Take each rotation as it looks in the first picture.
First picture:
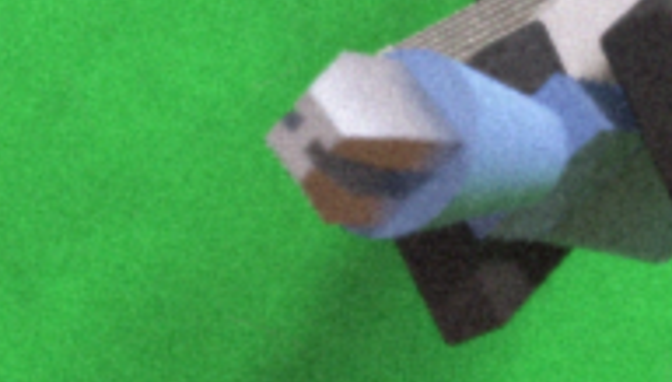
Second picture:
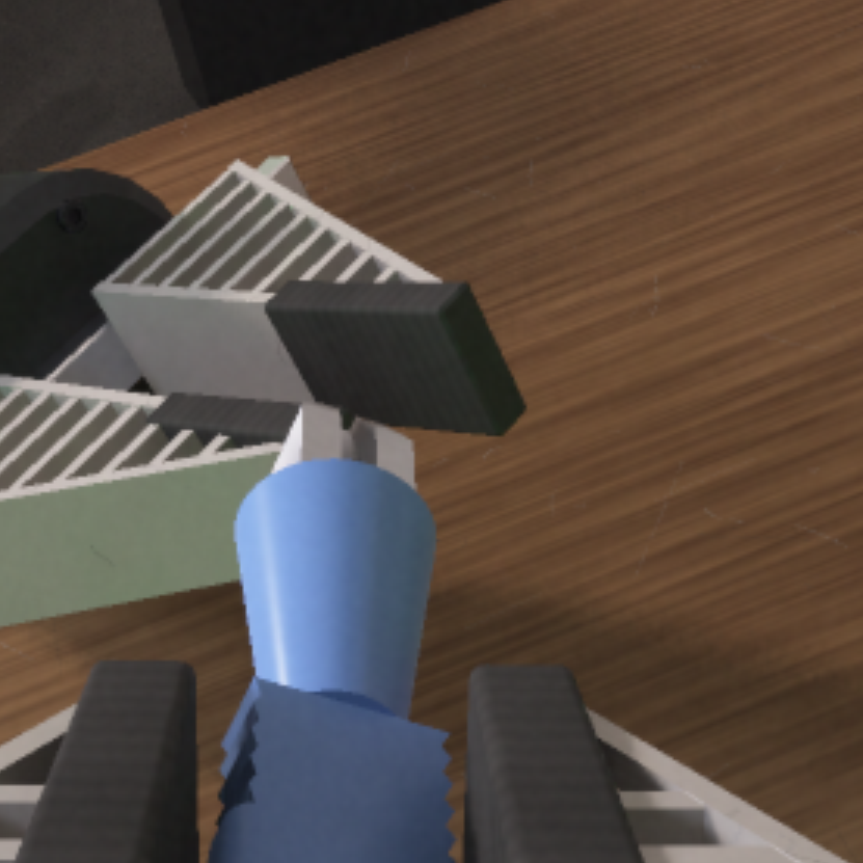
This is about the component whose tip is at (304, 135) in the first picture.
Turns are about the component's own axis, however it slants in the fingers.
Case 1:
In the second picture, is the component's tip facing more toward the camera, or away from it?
away
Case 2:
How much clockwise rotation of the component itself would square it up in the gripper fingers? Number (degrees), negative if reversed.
21
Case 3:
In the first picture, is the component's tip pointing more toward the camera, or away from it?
toward
